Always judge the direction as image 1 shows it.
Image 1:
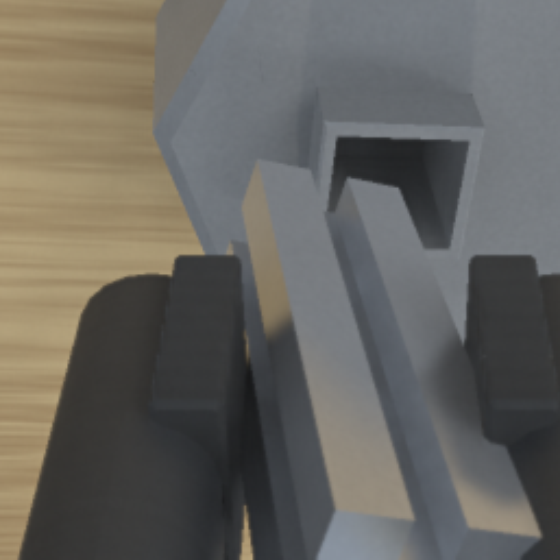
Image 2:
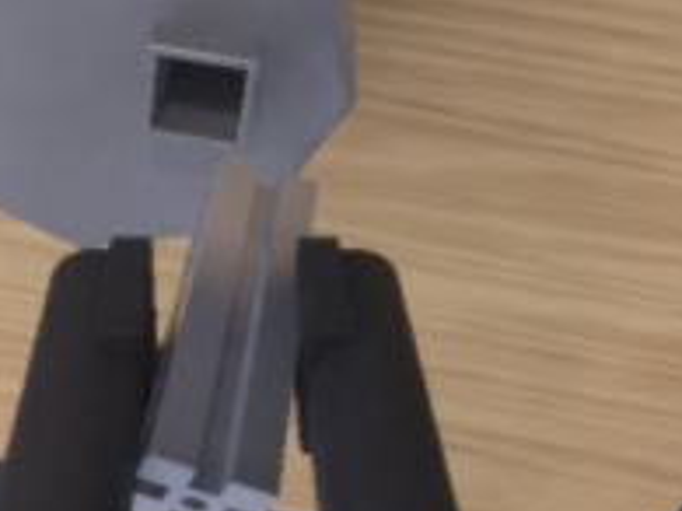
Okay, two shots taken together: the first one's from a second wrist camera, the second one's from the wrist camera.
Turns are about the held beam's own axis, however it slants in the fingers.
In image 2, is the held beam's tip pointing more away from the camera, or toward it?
away
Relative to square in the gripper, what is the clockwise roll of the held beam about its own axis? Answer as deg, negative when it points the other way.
18.2
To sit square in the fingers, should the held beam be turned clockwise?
no
